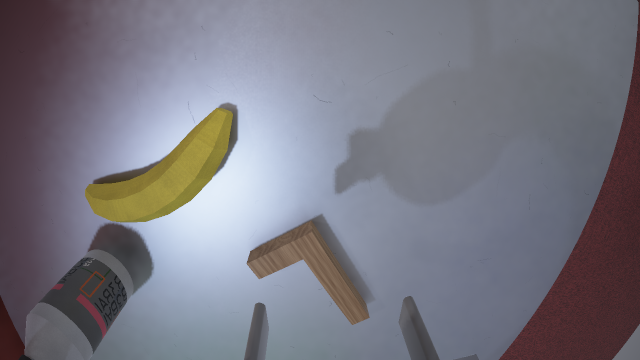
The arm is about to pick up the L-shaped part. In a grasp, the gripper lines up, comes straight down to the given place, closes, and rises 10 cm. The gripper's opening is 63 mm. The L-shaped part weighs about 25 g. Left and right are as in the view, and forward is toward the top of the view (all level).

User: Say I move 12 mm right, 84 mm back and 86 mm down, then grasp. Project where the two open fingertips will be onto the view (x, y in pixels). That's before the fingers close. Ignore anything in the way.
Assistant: (301, 314) and (374, 310)

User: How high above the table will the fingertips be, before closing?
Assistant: 12 mm

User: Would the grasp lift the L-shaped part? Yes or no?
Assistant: Yes

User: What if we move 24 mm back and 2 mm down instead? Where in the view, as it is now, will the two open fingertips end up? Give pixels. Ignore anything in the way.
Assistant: (272, 344) and (391, 339)

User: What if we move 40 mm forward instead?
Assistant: (258, 245) and (413, 240)
